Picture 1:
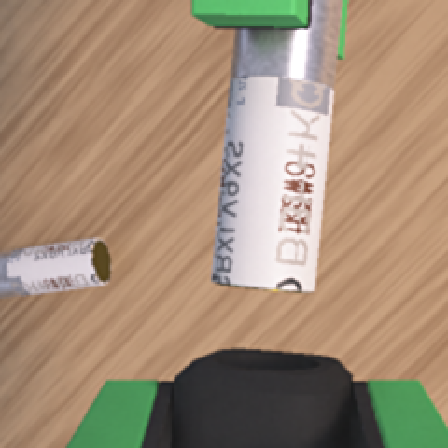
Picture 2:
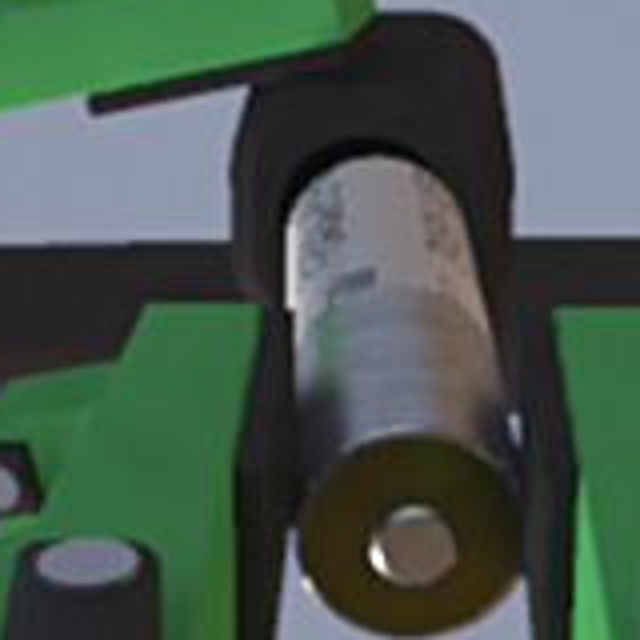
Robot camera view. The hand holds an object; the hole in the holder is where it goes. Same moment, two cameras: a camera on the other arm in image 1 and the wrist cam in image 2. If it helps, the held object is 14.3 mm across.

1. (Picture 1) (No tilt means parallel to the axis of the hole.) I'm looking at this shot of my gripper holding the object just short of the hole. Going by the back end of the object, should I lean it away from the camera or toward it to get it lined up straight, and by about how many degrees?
Toward the camera, 3°

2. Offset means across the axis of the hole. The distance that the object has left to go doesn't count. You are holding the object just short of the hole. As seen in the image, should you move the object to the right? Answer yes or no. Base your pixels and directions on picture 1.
Yes

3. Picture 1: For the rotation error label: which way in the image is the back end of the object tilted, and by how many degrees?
Right, 3°

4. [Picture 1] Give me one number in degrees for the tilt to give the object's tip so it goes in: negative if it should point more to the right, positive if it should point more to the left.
-3°

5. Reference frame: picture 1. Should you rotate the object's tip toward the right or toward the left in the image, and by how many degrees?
Toward the right, 3°

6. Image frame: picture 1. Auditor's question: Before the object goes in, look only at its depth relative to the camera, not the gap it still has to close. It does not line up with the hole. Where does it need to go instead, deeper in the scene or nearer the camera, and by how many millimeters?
Nearer the camera, 1.5 mm

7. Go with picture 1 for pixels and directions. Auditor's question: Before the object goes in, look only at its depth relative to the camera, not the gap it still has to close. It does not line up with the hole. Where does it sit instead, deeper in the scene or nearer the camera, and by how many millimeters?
Deeper in the scene, 1.5 mm

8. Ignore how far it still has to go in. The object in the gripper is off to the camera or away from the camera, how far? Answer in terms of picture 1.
Away from the camera, 1.5 mm.
